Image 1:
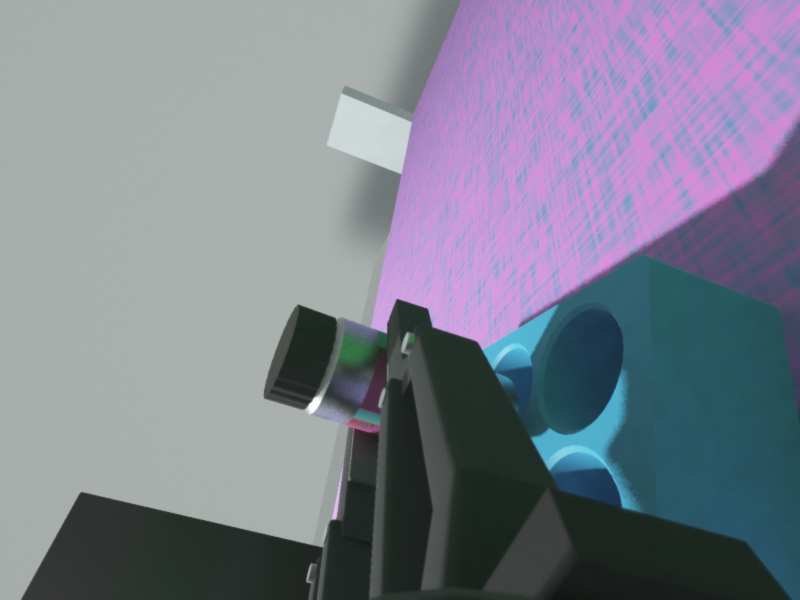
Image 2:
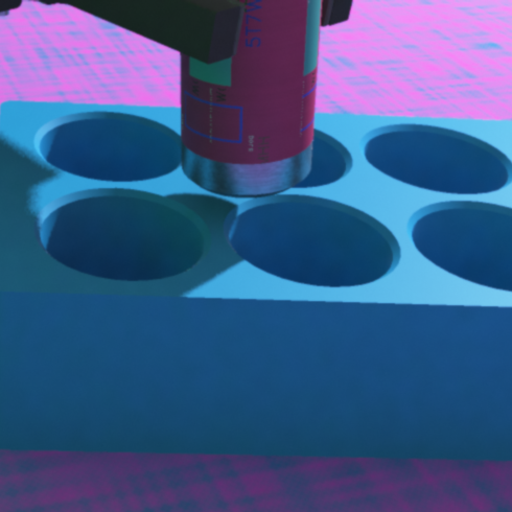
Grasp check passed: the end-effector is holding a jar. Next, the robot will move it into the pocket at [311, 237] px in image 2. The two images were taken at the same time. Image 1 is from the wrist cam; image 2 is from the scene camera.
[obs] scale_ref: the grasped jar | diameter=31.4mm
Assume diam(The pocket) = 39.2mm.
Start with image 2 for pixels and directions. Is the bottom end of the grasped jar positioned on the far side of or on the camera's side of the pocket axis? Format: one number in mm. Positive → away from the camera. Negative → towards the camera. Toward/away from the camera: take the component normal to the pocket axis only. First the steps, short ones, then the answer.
Image 2: leading end at (245, 171), pocket at (311, 237)
Image 1: leading end at (495, 420), pocket at (502, 394)
Let g be the gap along the axis, d the offset away from image 2's camera, and s the offset to the right in image 2
s ≈ -18.4 mm
In image 2 it looks 12.8 mm out along the axis: 0.87 g + 0.5 d + 0.02 s = 12.8
In image 1 it looks 9.4 mm across the axis (down is positive): 1.0 d + 0.05 s = 9.4
Solving: g = 9.2 mm, d = 10.3 mm
So: 10.3

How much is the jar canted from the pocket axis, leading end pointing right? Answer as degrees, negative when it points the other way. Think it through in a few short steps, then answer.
Leading end at (245, 171)
30 mm back along its center line: (248, 54)
If it were straight, that would be at (264, 55)
The difference has a component of 16.1 px left
At about 4.39 px/mm, that's 16.1 / 4.39 = 3.7 mm
Its back end leans asin(3.7 / 30) = 7° that way, so its leading end points right
So: 7
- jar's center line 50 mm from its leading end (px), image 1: (365, 378)
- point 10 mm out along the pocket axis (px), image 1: (480, 387)
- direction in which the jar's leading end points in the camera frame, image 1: [0.89, 0.35, 0.29]
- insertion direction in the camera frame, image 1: [0.93, 0.31, 0.18]
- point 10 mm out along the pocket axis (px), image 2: (319, 201)
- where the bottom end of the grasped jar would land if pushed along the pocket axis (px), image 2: (239, 203)
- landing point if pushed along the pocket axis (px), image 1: (518, 427)

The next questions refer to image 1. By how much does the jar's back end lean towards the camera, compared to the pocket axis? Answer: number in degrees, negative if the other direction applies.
7

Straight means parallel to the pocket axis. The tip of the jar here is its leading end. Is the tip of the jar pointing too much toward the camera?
No

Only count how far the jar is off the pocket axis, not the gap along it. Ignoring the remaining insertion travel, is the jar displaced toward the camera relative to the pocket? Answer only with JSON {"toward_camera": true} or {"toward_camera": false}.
{"toward_camera": true}
